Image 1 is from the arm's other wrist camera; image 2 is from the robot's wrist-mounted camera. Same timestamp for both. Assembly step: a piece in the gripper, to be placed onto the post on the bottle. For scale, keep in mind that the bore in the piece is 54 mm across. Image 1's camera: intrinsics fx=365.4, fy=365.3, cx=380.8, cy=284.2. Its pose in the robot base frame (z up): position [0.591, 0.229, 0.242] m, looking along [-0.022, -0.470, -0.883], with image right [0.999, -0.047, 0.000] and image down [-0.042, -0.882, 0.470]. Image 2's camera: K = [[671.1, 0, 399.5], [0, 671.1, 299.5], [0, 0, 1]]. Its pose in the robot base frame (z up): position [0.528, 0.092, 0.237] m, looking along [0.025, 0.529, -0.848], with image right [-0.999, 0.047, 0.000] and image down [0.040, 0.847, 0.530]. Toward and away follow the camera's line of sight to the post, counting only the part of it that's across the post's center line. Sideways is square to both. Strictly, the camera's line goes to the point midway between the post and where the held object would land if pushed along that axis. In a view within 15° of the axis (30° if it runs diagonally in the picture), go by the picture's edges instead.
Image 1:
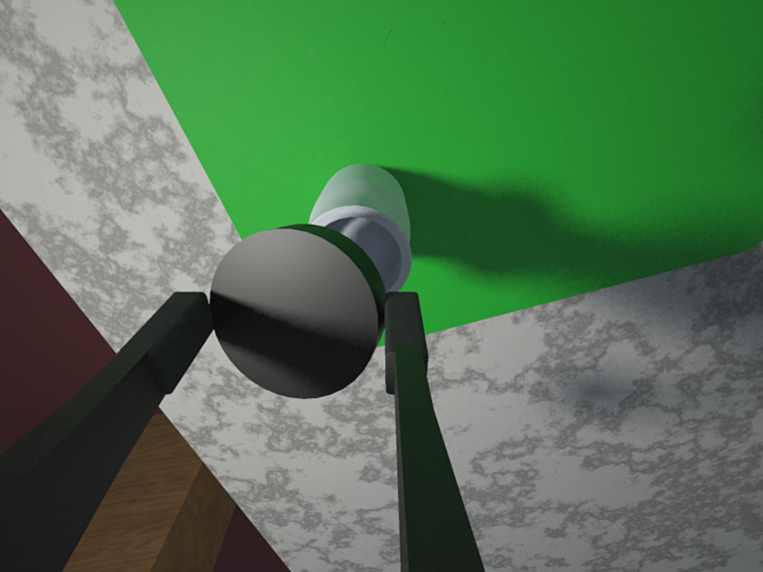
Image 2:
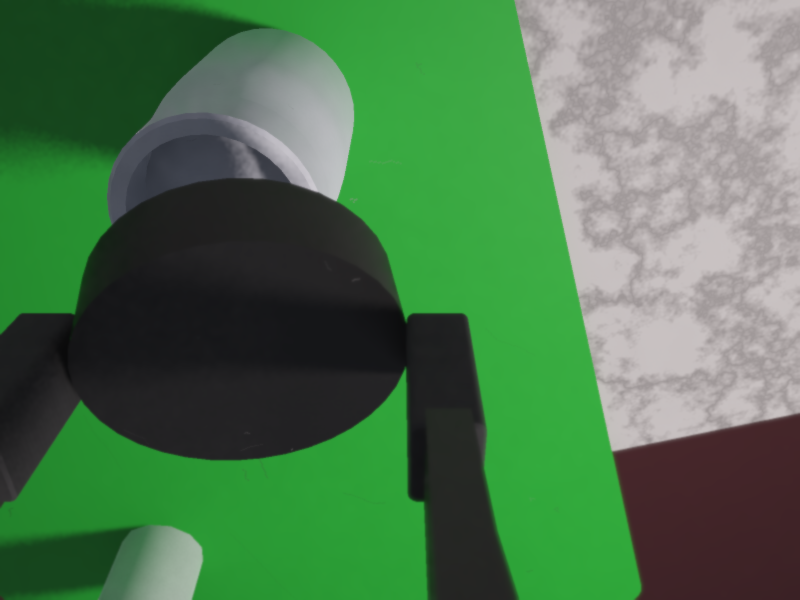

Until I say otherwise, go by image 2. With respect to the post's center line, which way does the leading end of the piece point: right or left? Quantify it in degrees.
Left, 16.1 deg

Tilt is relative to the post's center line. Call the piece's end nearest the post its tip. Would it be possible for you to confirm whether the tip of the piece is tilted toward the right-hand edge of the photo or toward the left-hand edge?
It is tilted toward the left-hand edge.

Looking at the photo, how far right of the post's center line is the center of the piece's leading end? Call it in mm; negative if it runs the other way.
12.8

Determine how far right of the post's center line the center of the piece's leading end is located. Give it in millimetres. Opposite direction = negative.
12.8

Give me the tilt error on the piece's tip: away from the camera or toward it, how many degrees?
Toward the camera, 6.3°
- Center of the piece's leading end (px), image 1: (309, 303)
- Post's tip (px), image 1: (355, 262)
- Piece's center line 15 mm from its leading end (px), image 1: (292, 317)
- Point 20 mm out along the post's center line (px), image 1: (352, 282)
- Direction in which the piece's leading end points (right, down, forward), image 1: [0.19, -0.25, 0.95]
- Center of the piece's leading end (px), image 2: (245, 302)
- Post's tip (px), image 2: (215, 220)
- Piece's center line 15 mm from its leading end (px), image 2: (248, 360)
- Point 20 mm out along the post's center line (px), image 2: (194, 260)
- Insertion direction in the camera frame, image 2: [0.00, -0.53, 0.85]
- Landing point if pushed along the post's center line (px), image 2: (275, 221)
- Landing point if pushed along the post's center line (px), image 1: (323, 261)
